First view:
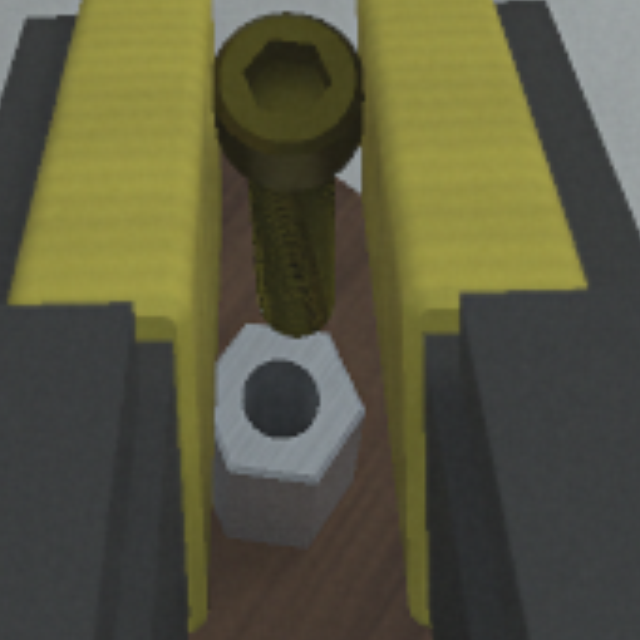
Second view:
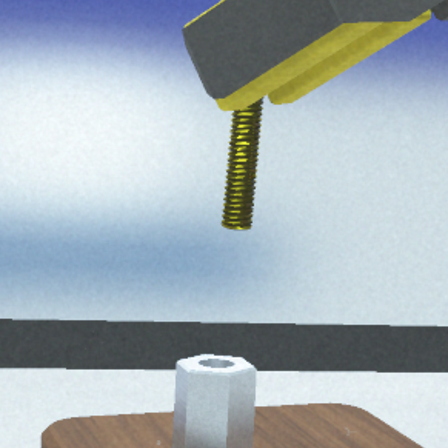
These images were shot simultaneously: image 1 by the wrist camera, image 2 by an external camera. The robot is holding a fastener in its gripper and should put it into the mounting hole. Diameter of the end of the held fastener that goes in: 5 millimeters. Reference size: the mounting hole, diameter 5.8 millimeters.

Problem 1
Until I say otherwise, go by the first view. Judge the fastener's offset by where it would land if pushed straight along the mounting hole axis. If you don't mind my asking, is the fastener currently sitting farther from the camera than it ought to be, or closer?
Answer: closer
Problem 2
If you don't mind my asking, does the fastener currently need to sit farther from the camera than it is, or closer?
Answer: farther
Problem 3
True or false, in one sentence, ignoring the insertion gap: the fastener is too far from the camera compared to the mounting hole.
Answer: False, it is not too far from the camera.
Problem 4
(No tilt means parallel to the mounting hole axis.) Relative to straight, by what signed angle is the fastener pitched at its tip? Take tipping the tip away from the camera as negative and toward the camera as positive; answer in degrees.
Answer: -6°
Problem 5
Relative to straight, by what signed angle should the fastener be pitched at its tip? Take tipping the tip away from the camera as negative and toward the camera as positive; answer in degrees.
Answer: +6°
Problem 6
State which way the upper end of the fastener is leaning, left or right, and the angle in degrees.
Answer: Left, 3 degrees
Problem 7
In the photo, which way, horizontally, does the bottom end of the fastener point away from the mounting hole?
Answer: Right
